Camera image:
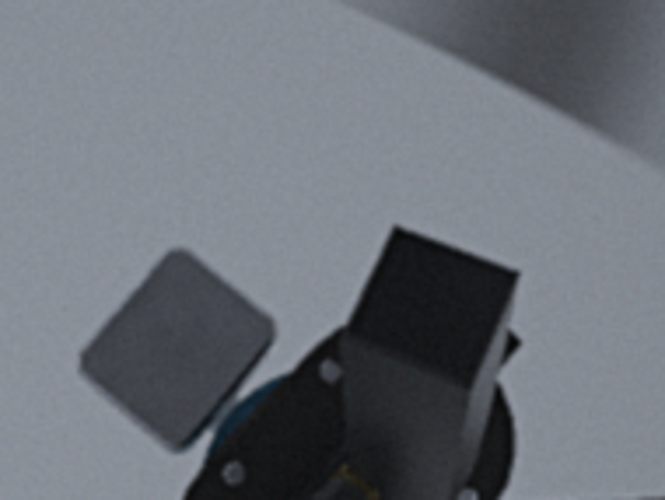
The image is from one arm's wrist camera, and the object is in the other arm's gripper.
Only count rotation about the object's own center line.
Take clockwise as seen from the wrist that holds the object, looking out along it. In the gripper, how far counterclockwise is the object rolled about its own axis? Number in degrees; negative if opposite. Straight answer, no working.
-17

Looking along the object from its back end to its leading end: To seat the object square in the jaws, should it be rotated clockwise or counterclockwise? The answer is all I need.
counterclockwise

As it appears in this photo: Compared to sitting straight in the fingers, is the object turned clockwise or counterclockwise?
counterclockwise

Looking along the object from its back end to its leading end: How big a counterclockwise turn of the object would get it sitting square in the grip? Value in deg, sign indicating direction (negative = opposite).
17
